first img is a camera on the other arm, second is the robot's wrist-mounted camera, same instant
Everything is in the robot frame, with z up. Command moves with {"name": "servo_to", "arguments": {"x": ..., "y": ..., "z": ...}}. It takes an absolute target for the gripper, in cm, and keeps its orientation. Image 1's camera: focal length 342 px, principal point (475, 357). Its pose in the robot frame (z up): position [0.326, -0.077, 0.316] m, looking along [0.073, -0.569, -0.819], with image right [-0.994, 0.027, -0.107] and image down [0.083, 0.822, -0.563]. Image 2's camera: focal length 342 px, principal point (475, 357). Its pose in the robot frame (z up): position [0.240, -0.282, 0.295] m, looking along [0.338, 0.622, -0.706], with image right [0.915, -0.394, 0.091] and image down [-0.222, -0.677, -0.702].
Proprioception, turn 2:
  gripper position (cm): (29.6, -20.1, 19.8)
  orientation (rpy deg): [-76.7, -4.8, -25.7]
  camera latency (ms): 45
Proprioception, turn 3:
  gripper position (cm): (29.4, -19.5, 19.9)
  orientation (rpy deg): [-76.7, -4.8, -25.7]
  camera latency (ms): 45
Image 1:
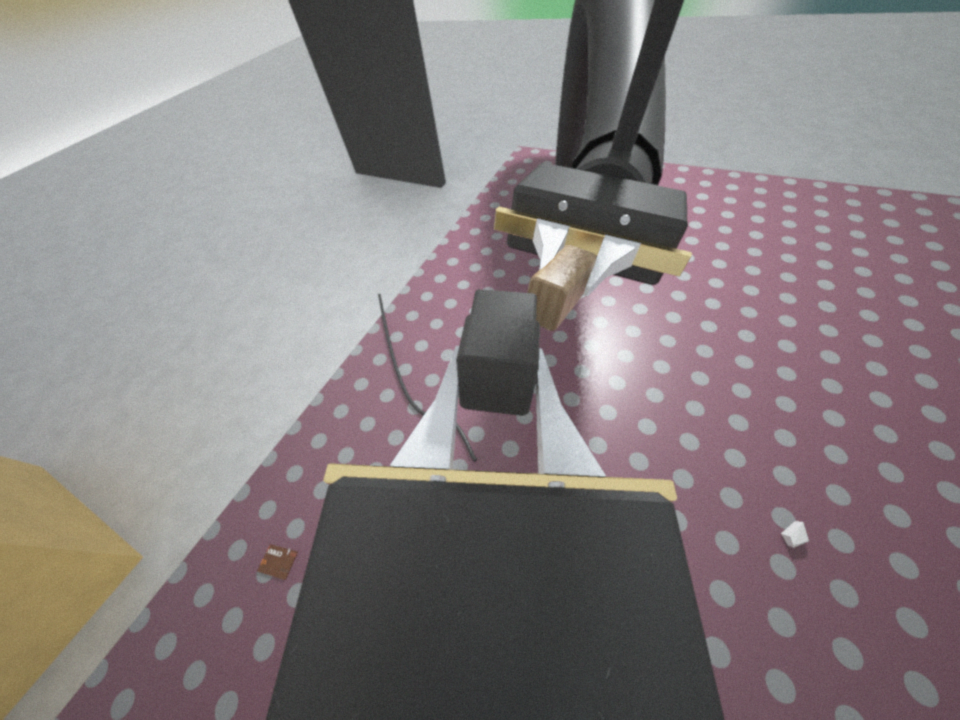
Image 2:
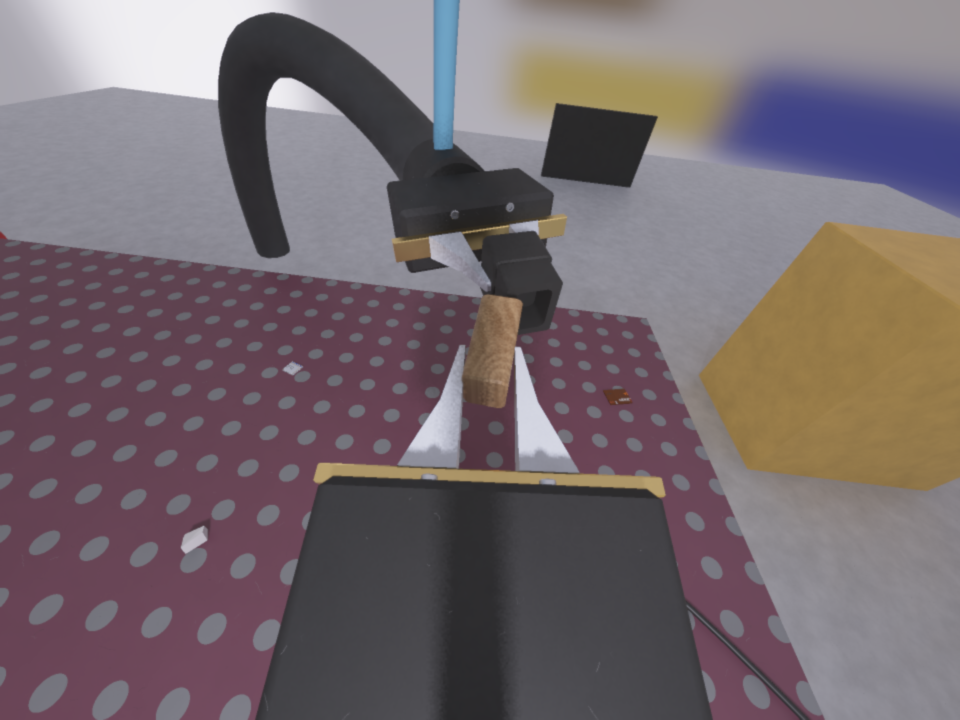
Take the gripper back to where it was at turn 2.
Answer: {"name": "servo_to", "arguments": {"x": 29.6, "y": -20.1, "z": 19.8}}
